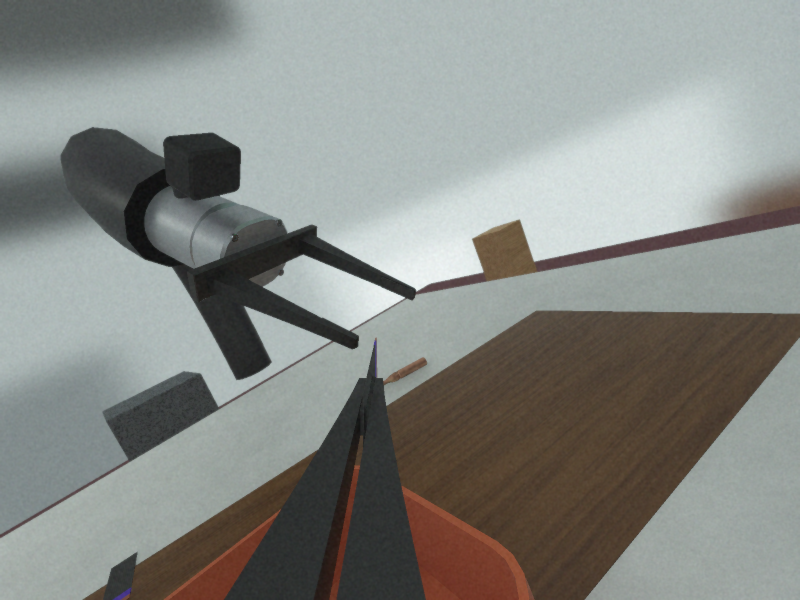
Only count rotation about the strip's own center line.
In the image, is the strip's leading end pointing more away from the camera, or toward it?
Away
